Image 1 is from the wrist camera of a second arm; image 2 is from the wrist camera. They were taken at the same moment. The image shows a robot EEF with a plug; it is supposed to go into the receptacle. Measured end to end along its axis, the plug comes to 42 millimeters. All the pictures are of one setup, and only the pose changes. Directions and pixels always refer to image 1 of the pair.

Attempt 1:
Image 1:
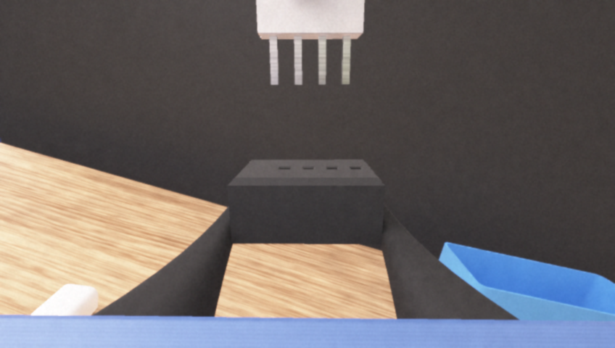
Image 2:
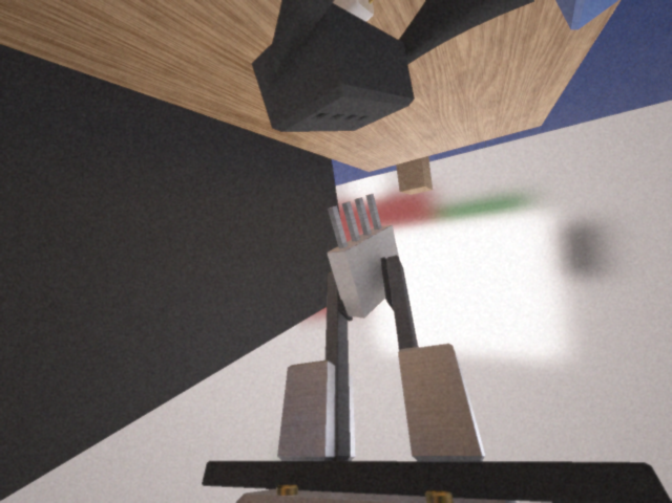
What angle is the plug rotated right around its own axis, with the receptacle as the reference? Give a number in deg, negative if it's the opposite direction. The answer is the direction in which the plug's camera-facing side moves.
3
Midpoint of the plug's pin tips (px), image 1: [310, 84]

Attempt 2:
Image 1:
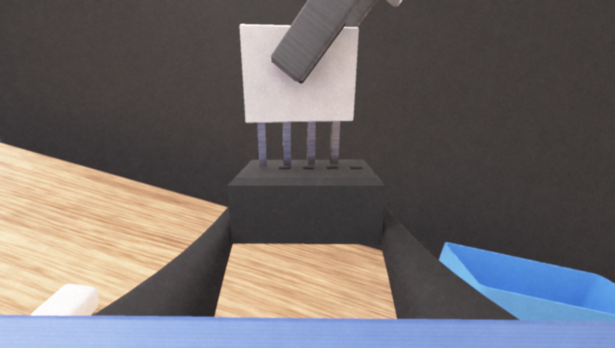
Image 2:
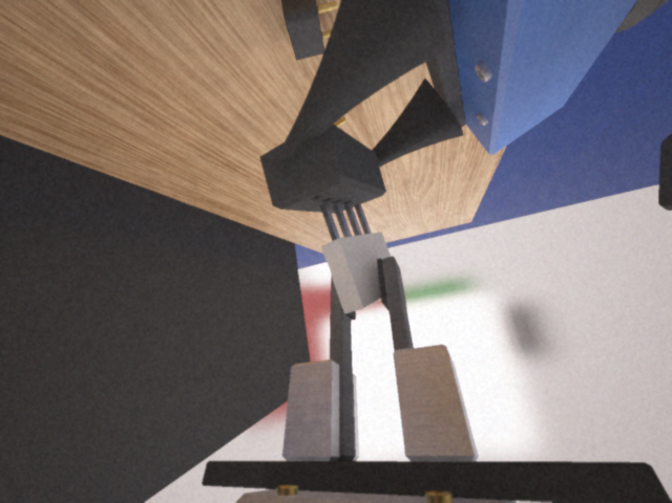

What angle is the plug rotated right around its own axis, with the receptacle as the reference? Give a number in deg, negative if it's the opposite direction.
9
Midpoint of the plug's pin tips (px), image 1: [299, 164]

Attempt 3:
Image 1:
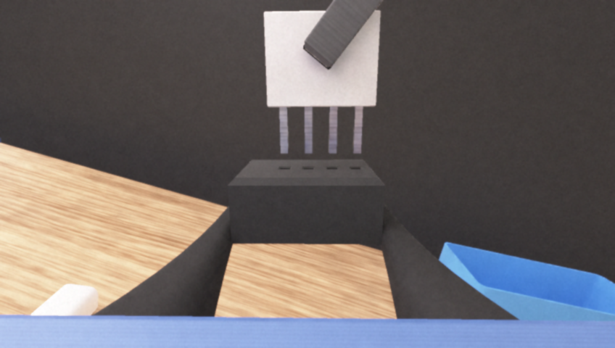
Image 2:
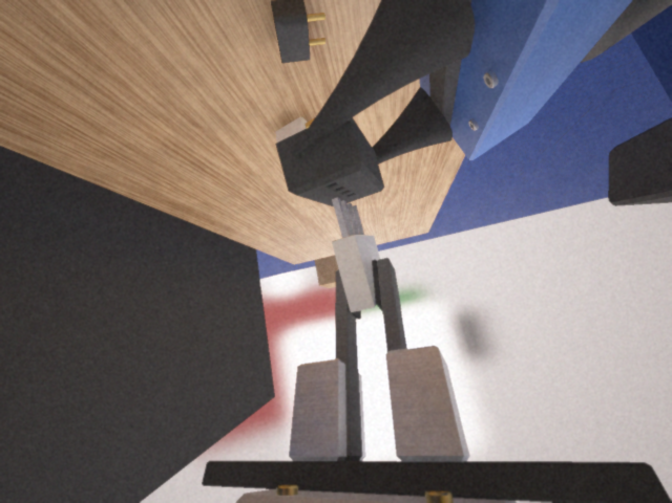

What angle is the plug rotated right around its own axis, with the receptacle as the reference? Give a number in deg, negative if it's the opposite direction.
0
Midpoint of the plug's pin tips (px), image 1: [320, 152]

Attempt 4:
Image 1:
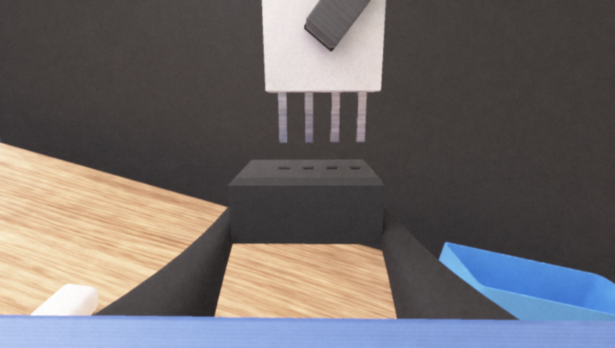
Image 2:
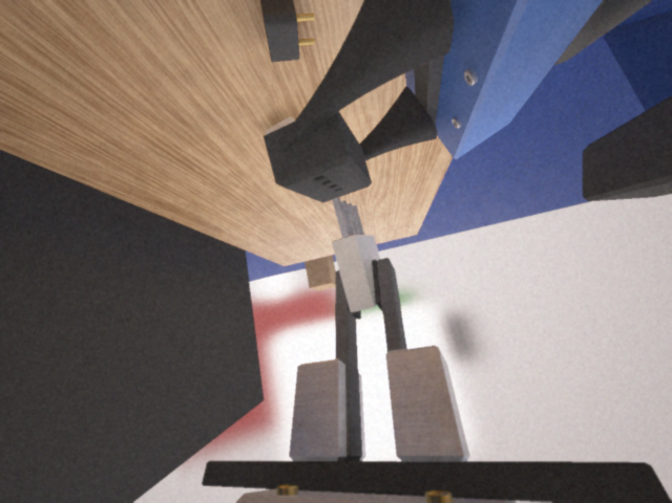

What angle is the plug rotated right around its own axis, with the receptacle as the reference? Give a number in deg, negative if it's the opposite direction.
2
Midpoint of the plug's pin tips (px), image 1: [321, 141]
